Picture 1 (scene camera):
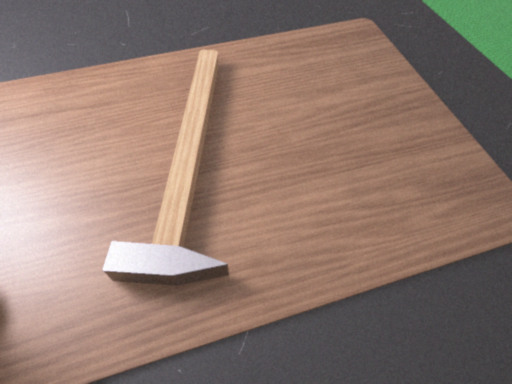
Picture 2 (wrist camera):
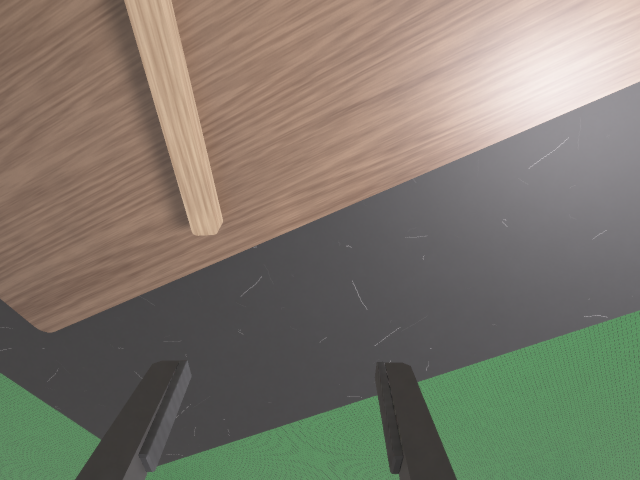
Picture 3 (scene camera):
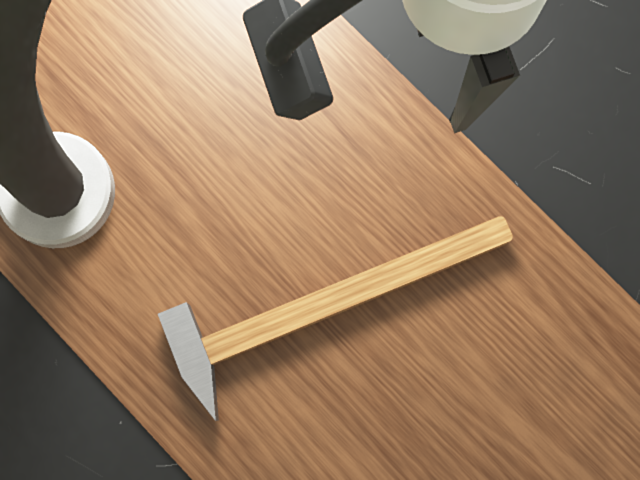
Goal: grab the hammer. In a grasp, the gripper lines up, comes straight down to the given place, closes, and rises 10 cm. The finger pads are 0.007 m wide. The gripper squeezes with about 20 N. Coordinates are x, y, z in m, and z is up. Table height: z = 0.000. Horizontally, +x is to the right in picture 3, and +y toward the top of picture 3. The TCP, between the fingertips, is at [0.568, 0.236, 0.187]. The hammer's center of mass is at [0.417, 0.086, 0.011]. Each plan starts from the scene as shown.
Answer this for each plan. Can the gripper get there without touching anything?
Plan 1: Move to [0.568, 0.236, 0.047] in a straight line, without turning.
Yes
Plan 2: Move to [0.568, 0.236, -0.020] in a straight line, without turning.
No
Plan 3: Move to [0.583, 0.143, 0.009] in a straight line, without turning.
Yes
